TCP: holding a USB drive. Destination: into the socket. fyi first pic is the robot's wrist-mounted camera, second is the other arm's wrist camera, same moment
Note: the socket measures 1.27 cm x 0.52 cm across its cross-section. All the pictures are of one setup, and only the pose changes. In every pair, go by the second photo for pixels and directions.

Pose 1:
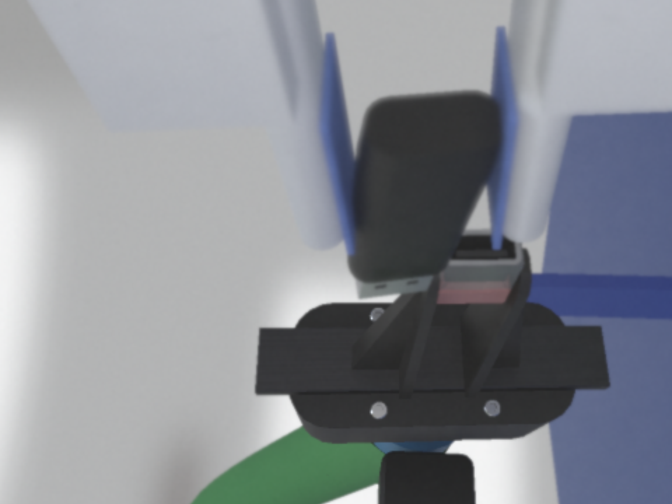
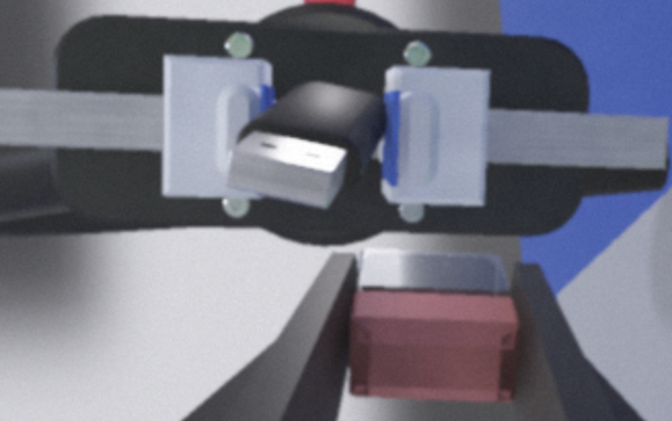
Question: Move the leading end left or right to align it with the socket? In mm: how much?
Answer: Right, 18.4 mm
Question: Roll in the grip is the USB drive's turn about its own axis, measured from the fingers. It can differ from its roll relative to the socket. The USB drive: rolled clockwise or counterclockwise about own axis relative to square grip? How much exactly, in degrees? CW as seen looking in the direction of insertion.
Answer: Counterclockwise, 9 degrees
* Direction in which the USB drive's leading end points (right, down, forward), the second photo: [-0.04, 0.27, -0.96]

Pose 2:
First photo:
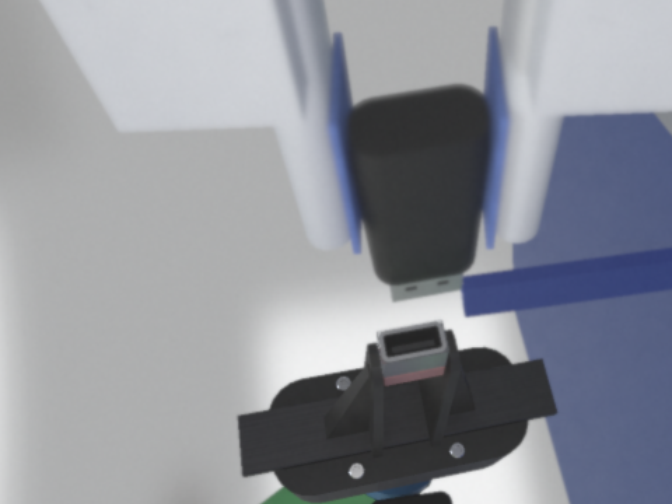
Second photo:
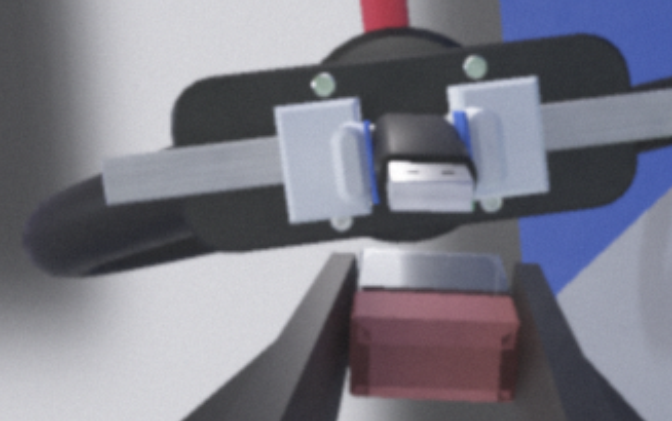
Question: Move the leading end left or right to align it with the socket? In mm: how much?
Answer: Left, 1.5 mm
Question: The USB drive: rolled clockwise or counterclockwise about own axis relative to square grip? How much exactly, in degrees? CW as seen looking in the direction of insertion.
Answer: Counterclockwise, 9 degrees
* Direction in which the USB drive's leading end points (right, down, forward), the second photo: [0.10, 0.27, -0.96]

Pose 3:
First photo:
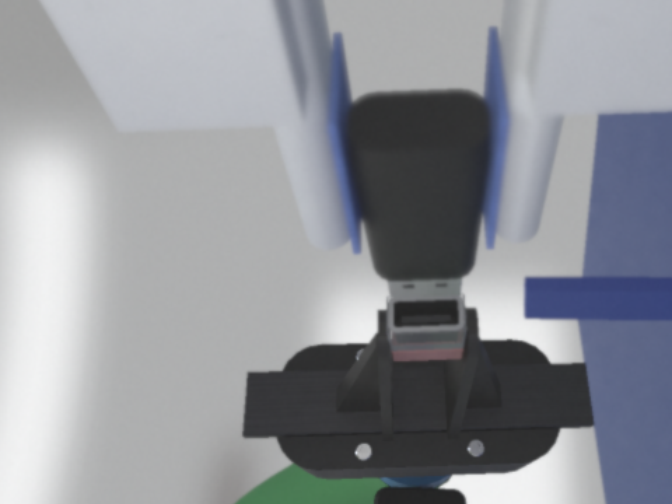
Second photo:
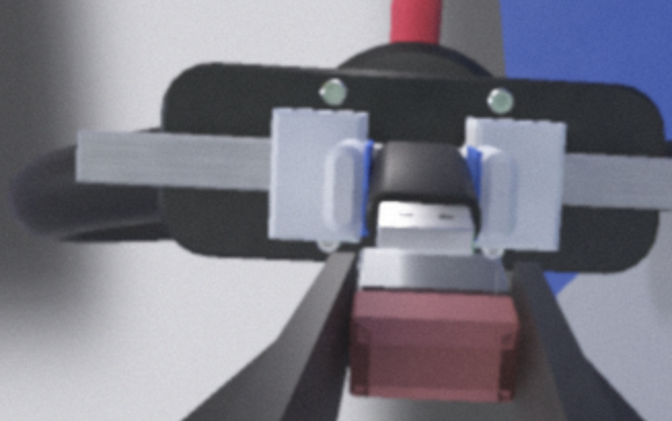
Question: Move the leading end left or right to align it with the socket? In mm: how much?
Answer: 0.0 mm
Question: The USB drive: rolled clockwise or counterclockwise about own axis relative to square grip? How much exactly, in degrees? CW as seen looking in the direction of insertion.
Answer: 0 degrees
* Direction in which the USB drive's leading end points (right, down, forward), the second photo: [0.05, 0.27, -0.96]

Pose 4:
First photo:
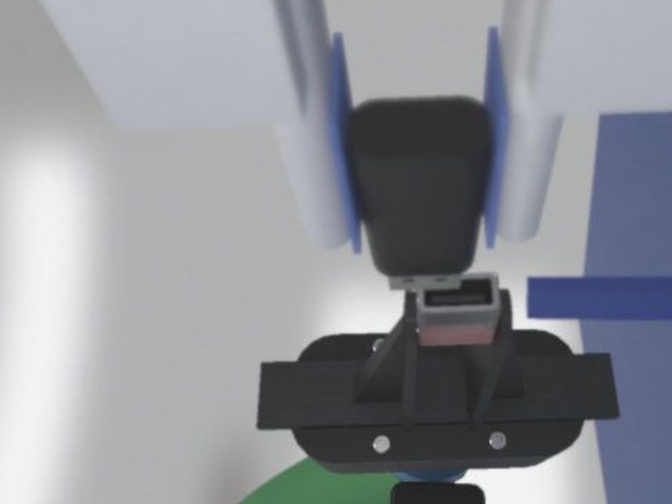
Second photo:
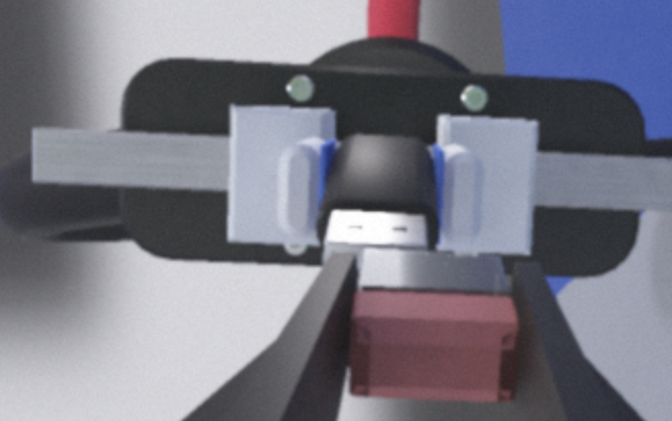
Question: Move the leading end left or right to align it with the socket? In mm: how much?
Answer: Right, 6.1 mm
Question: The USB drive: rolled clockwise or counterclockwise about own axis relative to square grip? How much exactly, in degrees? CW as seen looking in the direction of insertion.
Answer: 0 degrees
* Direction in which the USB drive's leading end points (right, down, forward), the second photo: [0.05, 0.31, -0.95]

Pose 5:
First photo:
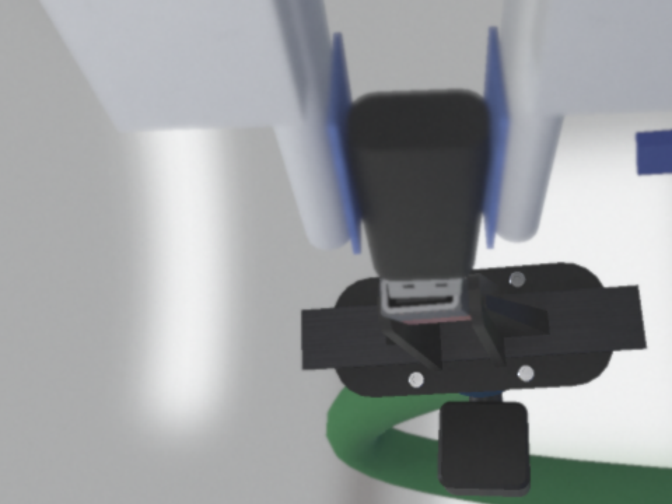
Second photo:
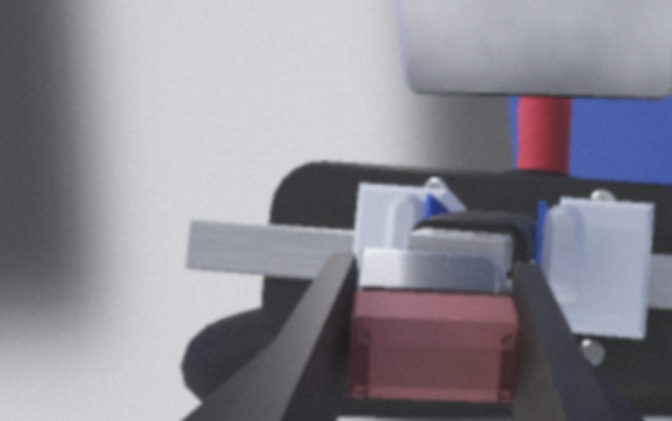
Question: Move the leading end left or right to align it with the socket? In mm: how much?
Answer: Left, 3.3 mm
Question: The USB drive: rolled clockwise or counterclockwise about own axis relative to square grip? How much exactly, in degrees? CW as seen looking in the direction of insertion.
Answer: 0 degrees
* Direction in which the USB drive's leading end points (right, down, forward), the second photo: [-0.13, 0.06, -0.99]
